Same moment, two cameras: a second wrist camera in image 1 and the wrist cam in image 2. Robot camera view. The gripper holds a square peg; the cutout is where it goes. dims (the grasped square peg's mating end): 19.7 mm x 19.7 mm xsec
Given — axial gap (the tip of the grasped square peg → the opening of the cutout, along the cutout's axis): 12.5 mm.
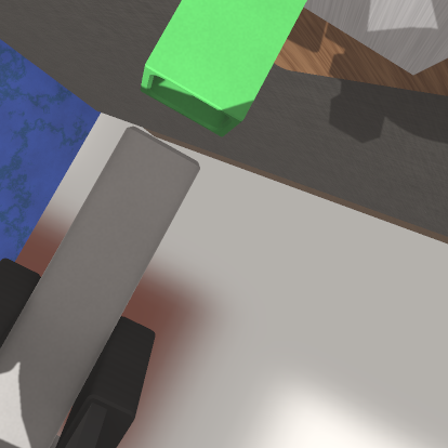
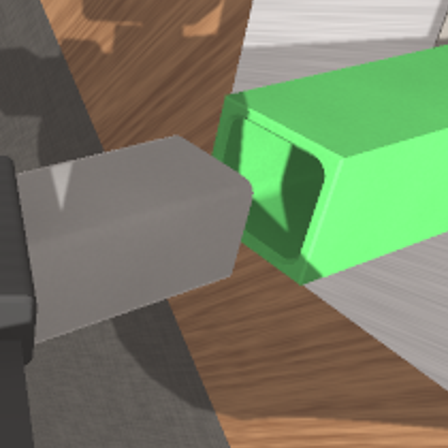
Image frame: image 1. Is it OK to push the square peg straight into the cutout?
Yes. It's lined up and straight, so guide it straight in.
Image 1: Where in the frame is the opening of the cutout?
(187, 105)
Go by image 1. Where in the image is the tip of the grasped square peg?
(163, 148)
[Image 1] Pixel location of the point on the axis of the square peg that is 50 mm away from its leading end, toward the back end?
(61, 332)
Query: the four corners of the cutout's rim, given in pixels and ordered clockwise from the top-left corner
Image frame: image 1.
(153, 74), (230, 118), (215, 131), (148, 93)
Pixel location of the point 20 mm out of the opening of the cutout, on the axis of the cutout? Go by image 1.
(148, 174)
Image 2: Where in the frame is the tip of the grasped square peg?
(204, 204)
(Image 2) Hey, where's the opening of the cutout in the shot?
(260, 188)
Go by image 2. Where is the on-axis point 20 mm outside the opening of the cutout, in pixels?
(171, 214)
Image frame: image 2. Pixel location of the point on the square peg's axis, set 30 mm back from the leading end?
(57, 247)
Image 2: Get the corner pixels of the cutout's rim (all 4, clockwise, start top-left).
(230, 113), (324, 165), (291, 266), (208, 207)
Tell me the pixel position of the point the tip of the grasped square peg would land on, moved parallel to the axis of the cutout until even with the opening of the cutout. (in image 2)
(259, 187)
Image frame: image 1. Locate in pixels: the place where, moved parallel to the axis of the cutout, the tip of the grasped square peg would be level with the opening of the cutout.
(187, 105)
